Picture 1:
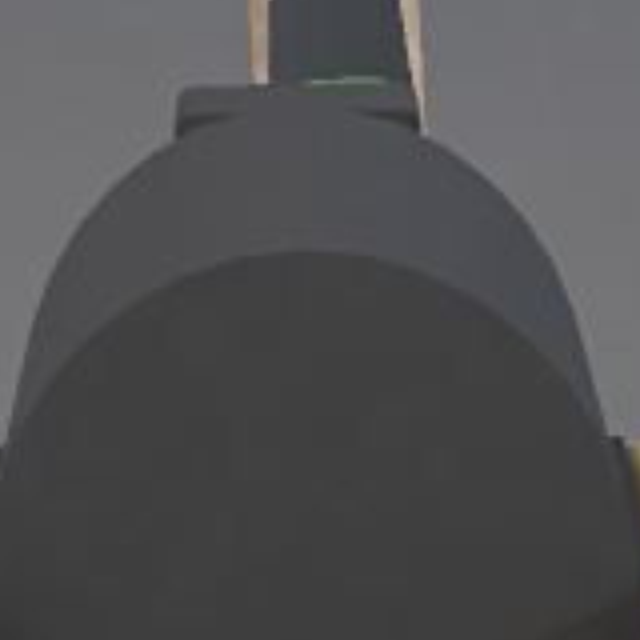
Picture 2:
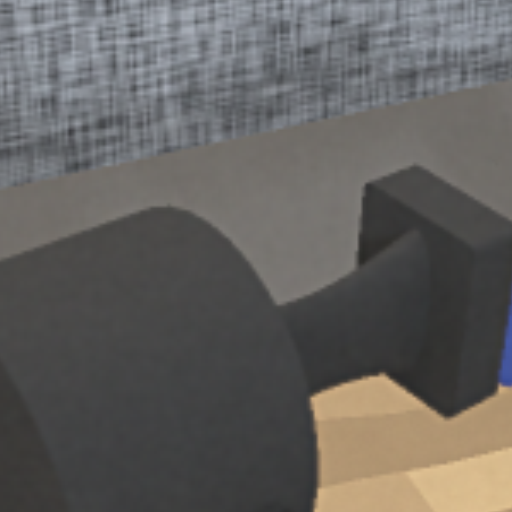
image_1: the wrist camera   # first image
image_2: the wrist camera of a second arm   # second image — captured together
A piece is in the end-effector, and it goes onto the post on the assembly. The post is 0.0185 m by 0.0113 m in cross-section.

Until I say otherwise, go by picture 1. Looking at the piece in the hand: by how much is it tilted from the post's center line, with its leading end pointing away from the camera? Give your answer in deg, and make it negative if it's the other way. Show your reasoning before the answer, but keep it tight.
Leading end at (299, 235)
50 mm back along its center line: (304, 460)
If it were straight, that would be at (305, 468)
The difference has a component of 8.1 px toward the camera
At about 12.58 px/mm, that's 8.1 / 12.58 = 0.6 mm
Its rear end leans asin(0.6 / 50) = 1° that way, so its leading end points away from the camera
Final answer: 1
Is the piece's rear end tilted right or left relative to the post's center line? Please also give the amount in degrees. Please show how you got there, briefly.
Leading end at (299, 235)
50 mm back along its center line: (304, 460)
If it were straight, that would be at (305, 468)
The difference has a component of 0.3 px left
At about 13.81 px/mm, that's 0.3 / 13.81 = 0.0 mm
Its rear end leans asin(0.0 / 50) = 0° that way
Final answer: 0°
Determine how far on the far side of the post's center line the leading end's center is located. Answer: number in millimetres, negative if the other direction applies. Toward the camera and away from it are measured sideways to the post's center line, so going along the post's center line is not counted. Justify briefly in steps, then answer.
Picture 1: leading end at (299, 235), post at (354, 290)
Picture 2: leading end at (455, 280), post at (483, 327)
Let g be the gap along the axis, d the offset away from picture 1's camera, and s the offset to the right in picture 1
s ≈ -4.7 mm
In picture 1 it looks -5.2 mm out along the axis: 0.36 g + 0.93 d + 0.02 s = -5.2
In picture 2 it looks 0.5 mm out along the axis: 0.78 g + 0.45 d - 0.43 s = 0.5
Solving: g = 1.6 mm, d = -6.1 mm
Final answer: -6.1
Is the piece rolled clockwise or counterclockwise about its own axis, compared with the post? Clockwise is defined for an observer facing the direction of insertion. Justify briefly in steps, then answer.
Across its leading end, its midline runs from (181, 237) to (418, 232)
Matched to the post, that would run from (182, 242) to (418, 227)
So it's rolled about 3° clockwise
Final answer: clockwise
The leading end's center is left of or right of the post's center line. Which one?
left
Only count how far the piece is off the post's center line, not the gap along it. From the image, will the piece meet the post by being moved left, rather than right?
No
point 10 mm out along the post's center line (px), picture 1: (357, 331)
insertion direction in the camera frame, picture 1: [0.05, -0.35, 0.93]
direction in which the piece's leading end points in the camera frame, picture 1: [0.05, -0.34, 0.94]
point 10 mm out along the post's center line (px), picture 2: (431, 354)
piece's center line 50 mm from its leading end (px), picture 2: (155, 416)
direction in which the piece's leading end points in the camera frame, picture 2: [0.70, -0.31, 0.65]
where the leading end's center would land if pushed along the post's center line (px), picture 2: (463, 276)
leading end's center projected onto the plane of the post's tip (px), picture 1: (299, 229)
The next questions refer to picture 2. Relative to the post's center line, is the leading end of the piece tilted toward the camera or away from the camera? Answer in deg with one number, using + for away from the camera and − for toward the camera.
1
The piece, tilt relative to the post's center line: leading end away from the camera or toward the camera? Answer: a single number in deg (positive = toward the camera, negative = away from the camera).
-1
